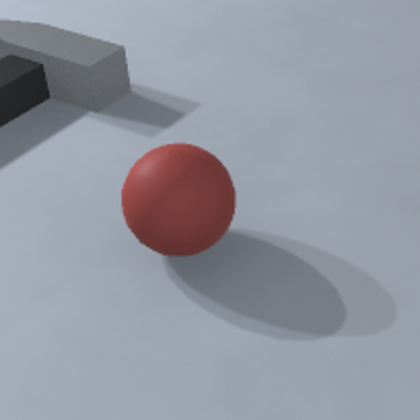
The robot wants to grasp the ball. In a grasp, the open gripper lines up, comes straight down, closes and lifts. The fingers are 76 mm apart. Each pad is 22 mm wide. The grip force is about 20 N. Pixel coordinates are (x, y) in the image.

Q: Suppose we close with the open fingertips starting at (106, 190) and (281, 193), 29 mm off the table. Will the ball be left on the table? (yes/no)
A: no
